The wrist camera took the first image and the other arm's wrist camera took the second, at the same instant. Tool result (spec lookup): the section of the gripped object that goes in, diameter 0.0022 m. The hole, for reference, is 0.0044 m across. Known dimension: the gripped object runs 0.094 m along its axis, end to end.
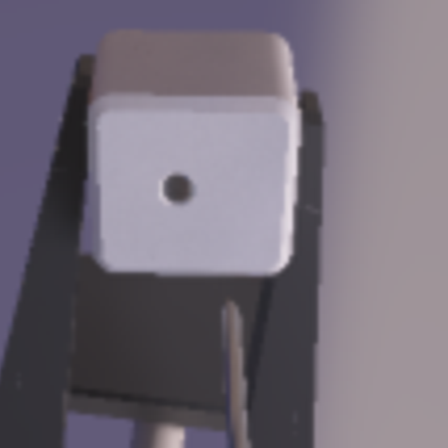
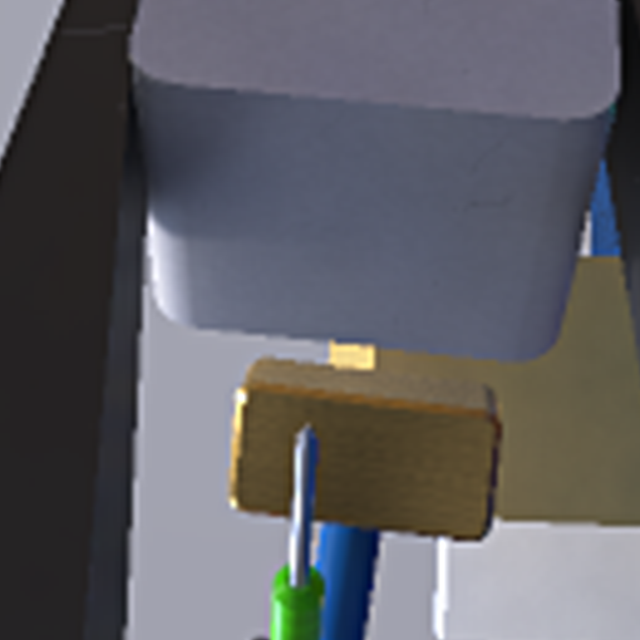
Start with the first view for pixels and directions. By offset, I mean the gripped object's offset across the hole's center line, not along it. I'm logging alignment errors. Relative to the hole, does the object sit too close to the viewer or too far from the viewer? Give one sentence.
It sits too close to the viewer.
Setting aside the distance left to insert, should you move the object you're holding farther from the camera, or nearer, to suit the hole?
Farther
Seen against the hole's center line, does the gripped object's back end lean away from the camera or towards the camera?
away
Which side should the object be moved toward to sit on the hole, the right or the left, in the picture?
left
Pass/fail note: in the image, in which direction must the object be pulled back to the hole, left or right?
Left
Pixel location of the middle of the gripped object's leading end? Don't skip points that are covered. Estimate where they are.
[229, 300]
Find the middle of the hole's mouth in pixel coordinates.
[176, 189]
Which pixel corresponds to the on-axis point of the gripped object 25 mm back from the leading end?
[236, 419]
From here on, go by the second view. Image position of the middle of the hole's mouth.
[394, 215]
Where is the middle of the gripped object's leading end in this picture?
[308, 425]
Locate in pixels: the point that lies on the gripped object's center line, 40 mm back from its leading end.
[298, 602]
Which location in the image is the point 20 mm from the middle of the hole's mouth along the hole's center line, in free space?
[381, 351]
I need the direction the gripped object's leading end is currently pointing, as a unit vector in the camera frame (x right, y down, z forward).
[0.01, -0.72, -0.69]
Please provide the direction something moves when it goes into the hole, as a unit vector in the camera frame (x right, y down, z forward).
[-0.01, -0.70, -0.71]
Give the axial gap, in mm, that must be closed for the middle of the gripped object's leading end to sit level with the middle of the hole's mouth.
43.0 mm
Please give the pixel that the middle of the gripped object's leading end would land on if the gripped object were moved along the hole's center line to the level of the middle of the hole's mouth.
[316, 161]
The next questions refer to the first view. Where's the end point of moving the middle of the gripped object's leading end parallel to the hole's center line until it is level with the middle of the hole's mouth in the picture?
[224, 157]
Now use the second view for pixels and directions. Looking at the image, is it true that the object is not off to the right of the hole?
Yes
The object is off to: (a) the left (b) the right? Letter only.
a
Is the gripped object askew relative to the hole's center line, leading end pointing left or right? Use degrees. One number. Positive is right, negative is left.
+1
